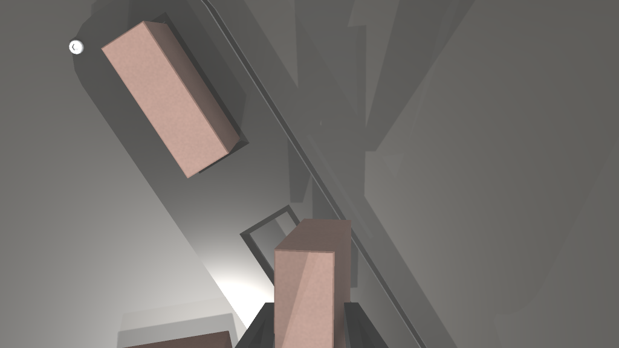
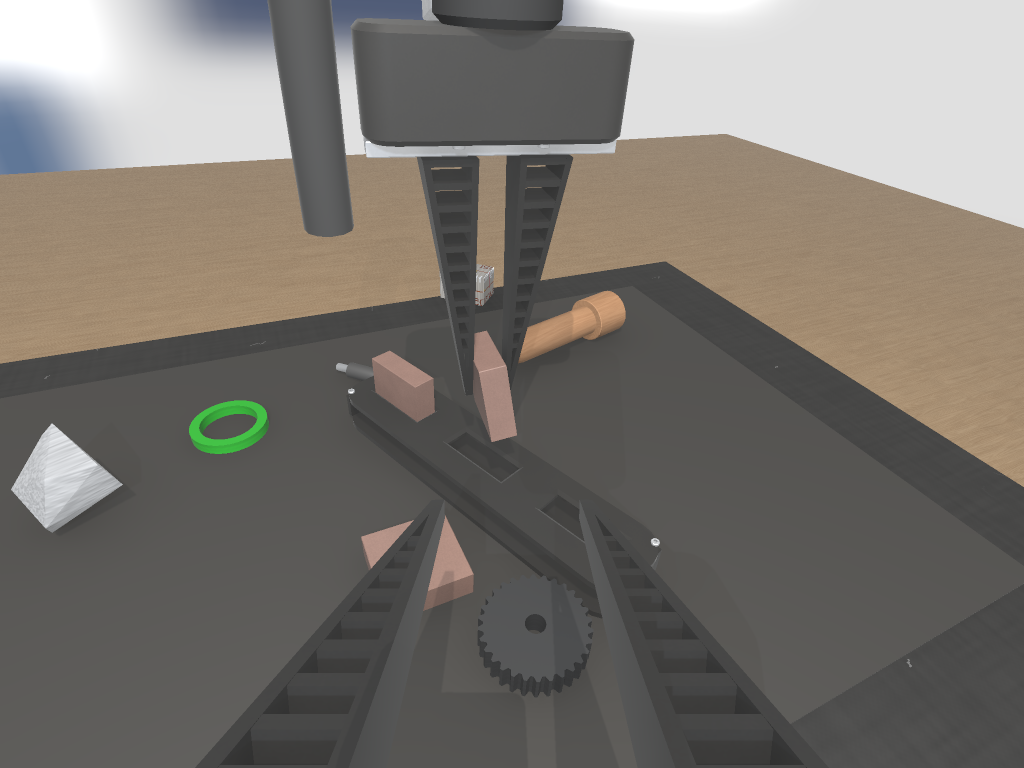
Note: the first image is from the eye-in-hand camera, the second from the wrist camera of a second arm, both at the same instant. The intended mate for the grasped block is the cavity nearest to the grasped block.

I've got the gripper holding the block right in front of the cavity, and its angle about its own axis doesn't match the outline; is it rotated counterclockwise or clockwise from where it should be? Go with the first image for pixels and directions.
It's rotated 32° clockwise from where it should be.
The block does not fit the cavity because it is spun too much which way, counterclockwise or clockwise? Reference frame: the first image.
clockwise
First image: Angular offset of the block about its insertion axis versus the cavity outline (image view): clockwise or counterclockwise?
clockwise
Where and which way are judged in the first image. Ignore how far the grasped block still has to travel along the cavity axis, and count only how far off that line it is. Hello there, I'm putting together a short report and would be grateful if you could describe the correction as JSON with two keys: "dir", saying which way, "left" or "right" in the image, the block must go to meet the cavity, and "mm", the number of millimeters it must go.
{"dir": "left", "mm": 7.6}
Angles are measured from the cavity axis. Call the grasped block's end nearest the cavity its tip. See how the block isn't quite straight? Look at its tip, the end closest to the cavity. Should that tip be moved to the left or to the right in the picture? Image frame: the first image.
Left
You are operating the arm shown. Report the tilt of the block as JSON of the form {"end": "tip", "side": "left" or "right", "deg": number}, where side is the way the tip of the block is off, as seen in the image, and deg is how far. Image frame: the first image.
{"end": "tip", "side": "right", "deg": 9}
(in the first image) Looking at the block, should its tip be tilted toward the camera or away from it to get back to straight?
toward
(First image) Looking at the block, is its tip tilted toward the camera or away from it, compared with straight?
away
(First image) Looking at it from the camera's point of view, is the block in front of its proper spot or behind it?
front
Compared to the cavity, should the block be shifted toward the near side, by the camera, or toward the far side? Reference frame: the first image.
Toward the far side, 4.4 mm.
